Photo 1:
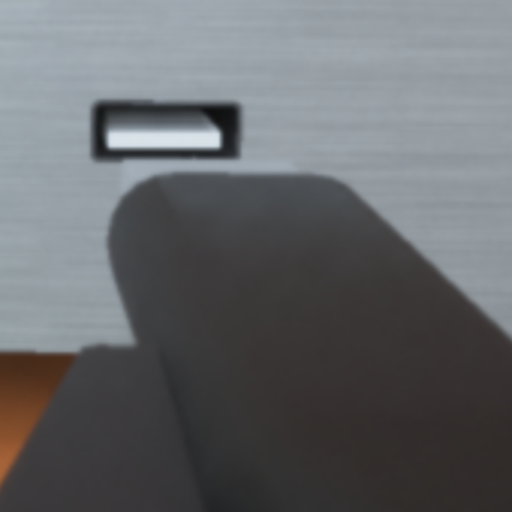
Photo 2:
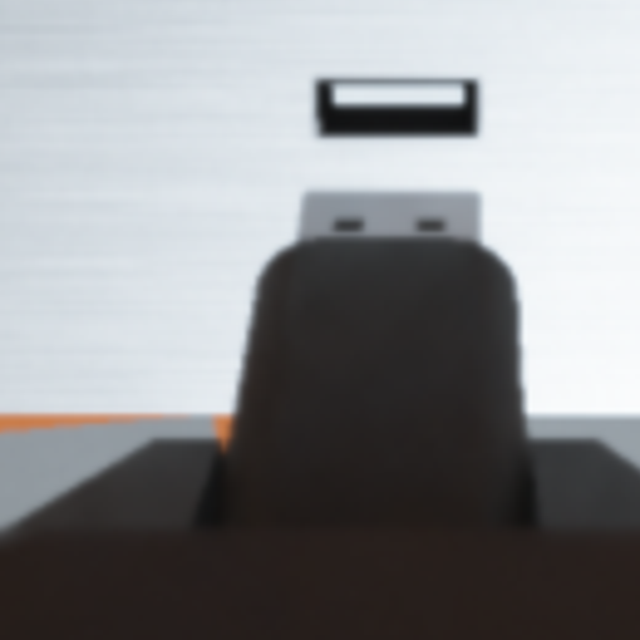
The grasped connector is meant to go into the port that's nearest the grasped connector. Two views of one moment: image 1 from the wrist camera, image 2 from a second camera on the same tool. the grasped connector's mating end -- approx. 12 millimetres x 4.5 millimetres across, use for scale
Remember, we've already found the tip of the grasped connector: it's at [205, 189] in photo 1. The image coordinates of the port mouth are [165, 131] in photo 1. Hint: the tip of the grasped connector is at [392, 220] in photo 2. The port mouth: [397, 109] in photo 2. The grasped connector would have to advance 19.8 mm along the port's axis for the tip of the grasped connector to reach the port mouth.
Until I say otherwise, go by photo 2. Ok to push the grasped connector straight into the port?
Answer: Yes. It's lined up and straight, so slide it straight in.
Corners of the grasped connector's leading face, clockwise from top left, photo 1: [122, 158], [290, 159], [287, 220], [120, 219]
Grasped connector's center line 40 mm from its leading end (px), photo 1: [367, 434]
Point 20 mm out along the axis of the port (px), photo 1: [206, 190]
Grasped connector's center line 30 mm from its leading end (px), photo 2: [378, 441]
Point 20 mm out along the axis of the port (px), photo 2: [391, 220]
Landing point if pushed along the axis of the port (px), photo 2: [398, 109]
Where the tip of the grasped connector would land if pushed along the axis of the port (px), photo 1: [165, 131]
